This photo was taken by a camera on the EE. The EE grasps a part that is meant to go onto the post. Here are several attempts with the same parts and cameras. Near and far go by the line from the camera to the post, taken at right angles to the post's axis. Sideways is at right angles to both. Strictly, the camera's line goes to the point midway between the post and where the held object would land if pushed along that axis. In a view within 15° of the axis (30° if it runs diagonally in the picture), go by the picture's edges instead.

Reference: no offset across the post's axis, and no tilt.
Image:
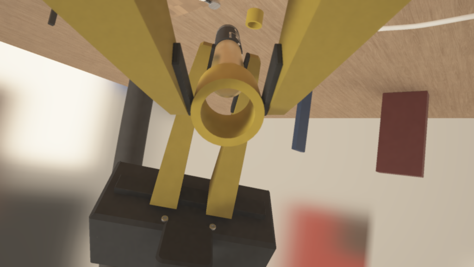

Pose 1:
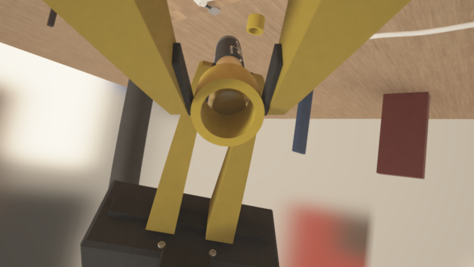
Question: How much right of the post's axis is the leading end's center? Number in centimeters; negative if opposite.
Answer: -0.06

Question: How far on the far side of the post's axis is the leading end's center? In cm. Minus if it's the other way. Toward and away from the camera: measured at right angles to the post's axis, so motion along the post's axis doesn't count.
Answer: -0.62

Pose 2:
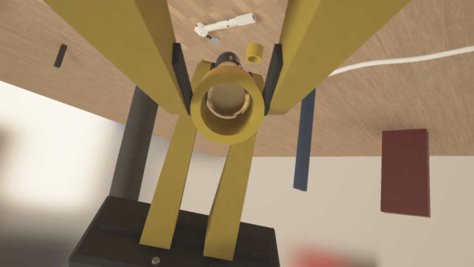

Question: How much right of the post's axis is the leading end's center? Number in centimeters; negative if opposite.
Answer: -0.02

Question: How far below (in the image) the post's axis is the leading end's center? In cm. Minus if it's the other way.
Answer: -0.04

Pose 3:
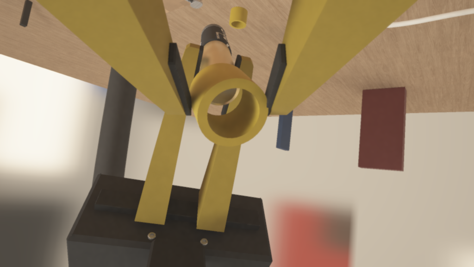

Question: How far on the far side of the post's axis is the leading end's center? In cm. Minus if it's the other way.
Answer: 0.18

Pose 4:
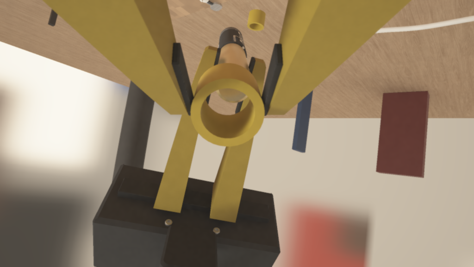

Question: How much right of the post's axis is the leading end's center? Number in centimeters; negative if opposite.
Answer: -0.27

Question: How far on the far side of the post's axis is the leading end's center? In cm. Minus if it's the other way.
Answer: -0.20

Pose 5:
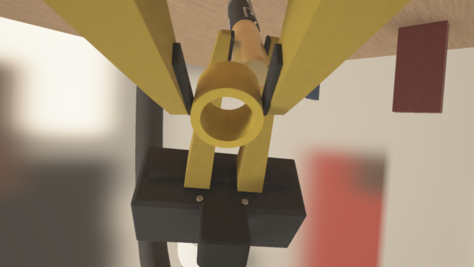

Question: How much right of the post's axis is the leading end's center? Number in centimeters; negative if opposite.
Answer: -1.14

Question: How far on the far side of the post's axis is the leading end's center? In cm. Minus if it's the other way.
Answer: -0.31

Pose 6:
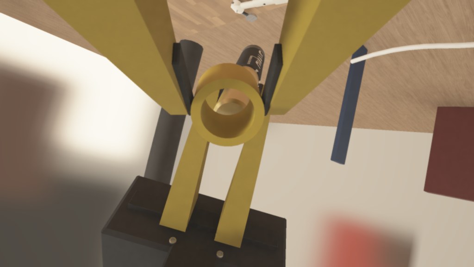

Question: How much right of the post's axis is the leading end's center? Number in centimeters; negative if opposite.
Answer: -0.52

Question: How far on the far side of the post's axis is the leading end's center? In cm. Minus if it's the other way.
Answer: -1.15

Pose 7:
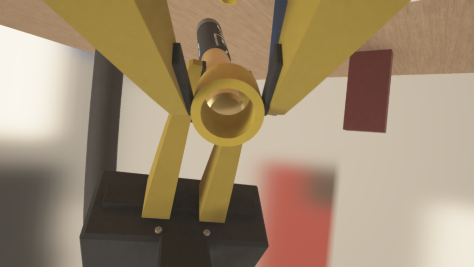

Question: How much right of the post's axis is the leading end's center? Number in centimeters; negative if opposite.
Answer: 0.26

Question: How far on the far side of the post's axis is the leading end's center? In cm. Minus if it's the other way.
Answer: -1.01
